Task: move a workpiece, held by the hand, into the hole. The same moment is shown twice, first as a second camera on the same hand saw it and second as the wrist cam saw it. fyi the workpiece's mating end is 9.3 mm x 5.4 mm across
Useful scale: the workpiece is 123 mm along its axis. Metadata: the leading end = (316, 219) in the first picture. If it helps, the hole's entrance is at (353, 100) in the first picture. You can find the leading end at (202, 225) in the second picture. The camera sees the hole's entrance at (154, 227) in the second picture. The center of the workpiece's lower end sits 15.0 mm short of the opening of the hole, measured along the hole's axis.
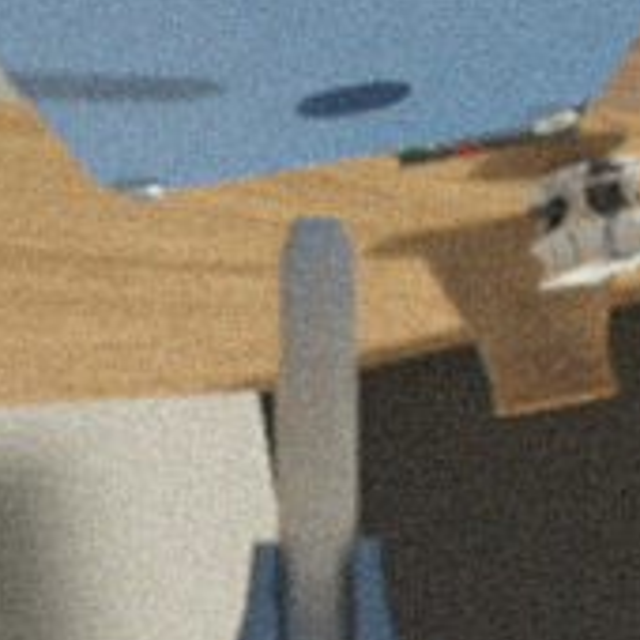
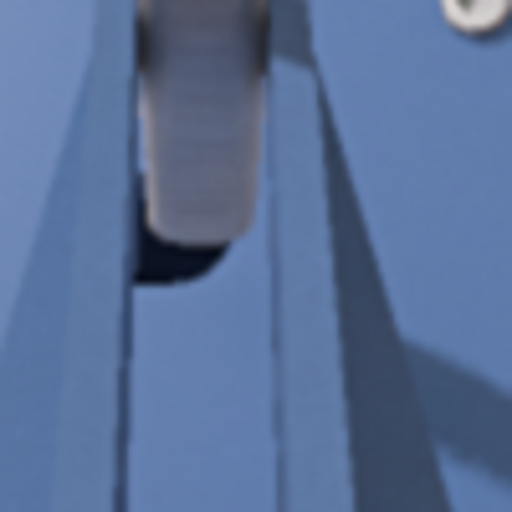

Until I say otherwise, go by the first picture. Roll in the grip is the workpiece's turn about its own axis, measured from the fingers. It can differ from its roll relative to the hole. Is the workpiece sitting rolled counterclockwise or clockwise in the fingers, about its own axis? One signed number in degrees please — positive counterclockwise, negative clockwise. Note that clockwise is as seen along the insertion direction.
0
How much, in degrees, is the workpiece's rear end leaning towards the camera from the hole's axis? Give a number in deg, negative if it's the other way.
-3
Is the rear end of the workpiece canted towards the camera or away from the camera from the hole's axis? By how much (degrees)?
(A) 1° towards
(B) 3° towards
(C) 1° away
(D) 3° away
D
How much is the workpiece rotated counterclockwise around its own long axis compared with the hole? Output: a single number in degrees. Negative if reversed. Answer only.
0
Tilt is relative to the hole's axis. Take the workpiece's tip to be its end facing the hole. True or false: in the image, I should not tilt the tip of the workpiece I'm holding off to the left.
False
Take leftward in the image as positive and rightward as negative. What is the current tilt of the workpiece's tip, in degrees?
-10°
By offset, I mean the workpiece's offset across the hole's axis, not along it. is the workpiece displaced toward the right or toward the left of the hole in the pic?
toward the left
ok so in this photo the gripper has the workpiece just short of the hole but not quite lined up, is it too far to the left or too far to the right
too far to the left
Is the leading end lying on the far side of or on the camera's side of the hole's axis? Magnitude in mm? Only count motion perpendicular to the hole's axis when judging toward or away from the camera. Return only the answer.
4 mm to the camera's side
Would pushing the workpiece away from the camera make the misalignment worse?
No
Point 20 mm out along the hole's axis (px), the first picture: (382, 255)
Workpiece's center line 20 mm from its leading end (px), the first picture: (316, 386)
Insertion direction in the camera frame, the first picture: [-0.18, -0.98, 0.12]
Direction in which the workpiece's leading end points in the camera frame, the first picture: [0.00, -1.00, 0.07]
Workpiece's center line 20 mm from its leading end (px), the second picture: (202, 149)
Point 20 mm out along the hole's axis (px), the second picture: (108, 169)
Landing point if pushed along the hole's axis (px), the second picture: (231, 266)
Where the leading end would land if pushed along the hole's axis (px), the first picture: (294, 100)
